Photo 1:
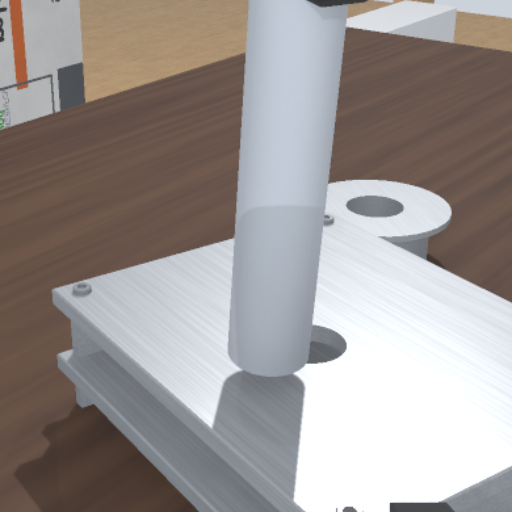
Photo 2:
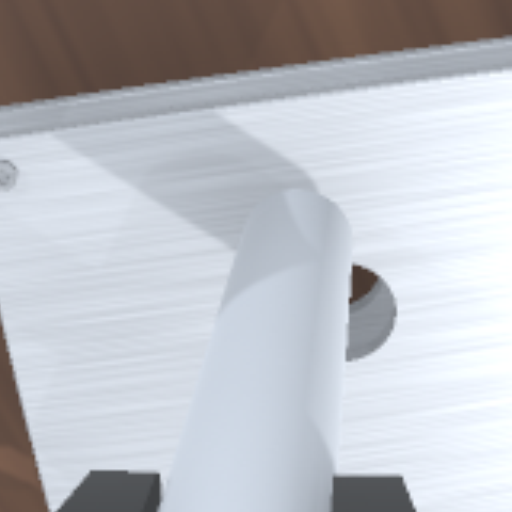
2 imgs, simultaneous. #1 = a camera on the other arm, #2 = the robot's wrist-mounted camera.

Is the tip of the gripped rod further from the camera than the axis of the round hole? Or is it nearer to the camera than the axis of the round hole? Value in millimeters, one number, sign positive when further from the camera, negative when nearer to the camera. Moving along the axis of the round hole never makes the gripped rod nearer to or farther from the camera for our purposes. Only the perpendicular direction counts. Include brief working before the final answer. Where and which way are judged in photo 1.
Photo 1: tip at x=268, y=352, round hole at x=307, y=343
Photo 2: tip at x=297, y=242, round hole at x=342, y=313
Let g be the gap along the axis, d the offset away from photo 1's camera, and s the offset to the right in photo 1
s ≈ -8.2 mm
In photo 1 it looks -2.2 mm out along the axis: 0.86 g + 0.5 d + 0.01 s = -2.2
In photo 2 it looks -4.9 mm across the axis (right is positive): 0.76 d - 0.65 s = -4.9
Solving: g = 5.4 mm, d = -13.5 mm
Answer: -13.5

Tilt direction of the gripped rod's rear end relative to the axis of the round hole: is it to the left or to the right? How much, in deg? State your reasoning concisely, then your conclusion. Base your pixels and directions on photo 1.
Tip at x=268, y=352
50 mm back along its center line: x=288, y=122
If it were straight, that would be at x=274, y=114
The difference has a component of 14.2 px to the right
At about 5.61 px/mm, that's 14.2 / 5.61 = 2.5 mm
Its rear end leans asin(2.5 / 50) = 3° that way, so its tip points to the left
Answer: 3° right

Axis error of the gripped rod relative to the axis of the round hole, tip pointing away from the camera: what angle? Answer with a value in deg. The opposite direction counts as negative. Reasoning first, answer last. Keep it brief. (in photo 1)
Tip at x=268, y=352
50 mm back along its center line: x=288, y=122
If it were straight, that would be at x=274, y=114
The difference has a component of 6.9 px nearer to the camera
At about 1.69 px/mm, that's 6.9 / 1.69 = 4.1 mm
Its rear end leans asin(4.1 / 50) = 5° that way, so its tip points further from the camera
Answer: +5
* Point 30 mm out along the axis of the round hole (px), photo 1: x=313, y=215
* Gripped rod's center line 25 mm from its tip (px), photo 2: x=285, y=308
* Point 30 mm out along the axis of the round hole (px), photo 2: x=357, y=401
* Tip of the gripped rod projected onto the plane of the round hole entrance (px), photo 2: x=296, y=230
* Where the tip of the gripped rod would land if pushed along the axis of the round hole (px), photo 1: x=267, y=374

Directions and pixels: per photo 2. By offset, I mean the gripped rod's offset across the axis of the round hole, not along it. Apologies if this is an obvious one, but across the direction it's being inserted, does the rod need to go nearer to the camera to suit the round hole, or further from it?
further
